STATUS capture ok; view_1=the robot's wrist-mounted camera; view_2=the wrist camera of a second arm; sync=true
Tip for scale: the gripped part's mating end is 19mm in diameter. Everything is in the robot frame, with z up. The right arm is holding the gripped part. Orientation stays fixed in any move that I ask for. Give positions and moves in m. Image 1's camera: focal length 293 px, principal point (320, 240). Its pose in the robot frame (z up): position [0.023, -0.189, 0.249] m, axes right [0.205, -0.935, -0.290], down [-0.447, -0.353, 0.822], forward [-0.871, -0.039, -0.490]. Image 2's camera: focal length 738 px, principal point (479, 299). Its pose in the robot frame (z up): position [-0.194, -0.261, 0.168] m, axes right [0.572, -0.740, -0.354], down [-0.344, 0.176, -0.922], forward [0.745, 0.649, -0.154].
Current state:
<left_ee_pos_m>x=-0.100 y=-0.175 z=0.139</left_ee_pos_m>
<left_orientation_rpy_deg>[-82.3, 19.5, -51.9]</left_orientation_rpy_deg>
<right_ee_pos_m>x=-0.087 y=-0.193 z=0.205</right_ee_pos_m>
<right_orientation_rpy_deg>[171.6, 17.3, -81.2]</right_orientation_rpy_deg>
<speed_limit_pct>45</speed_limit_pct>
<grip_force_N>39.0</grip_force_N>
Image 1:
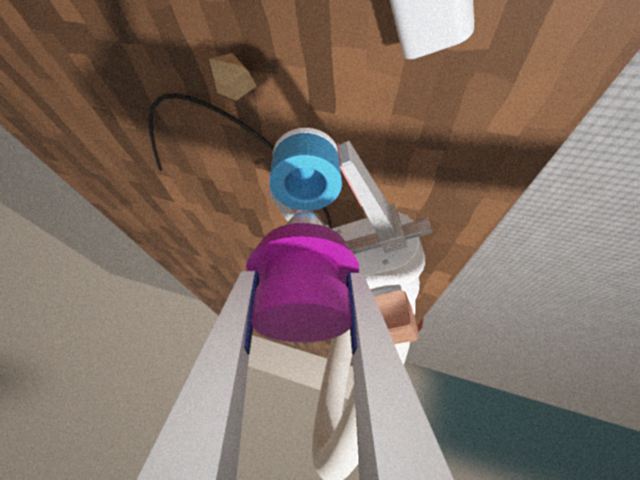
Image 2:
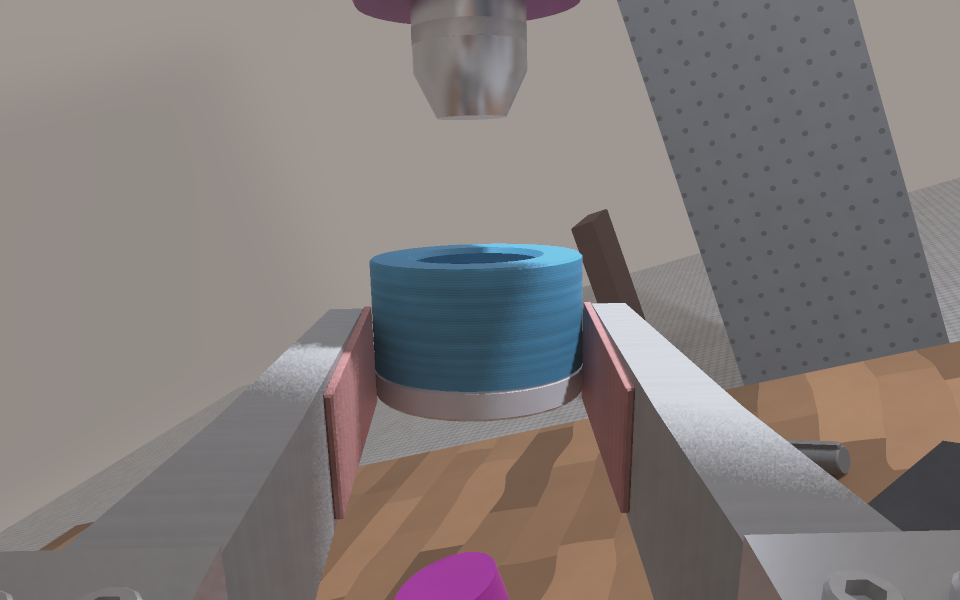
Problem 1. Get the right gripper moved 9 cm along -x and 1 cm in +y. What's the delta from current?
x=-0.090 y=0.010 z=0.000
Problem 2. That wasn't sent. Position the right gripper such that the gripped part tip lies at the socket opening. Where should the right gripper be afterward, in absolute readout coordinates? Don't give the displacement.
x=-0.091 y=-0.187 z=0.183
